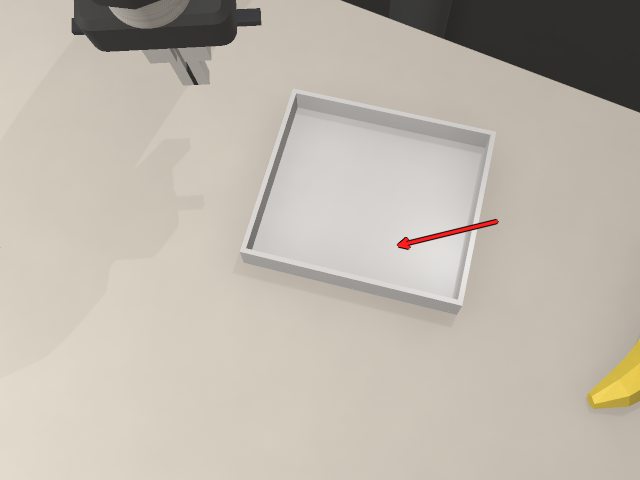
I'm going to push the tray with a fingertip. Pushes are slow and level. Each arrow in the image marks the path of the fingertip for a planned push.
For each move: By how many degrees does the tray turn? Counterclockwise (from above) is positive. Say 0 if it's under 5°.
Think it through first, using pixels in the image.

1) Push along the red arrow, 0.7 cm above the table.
Center of mass: [370, 199]
Path: [496, 221] to [399, 245]
Looking along the push, its line passes 4.5 cm left of the center of mass.
Pushing on the left turns it clockwise.
Answer: -20
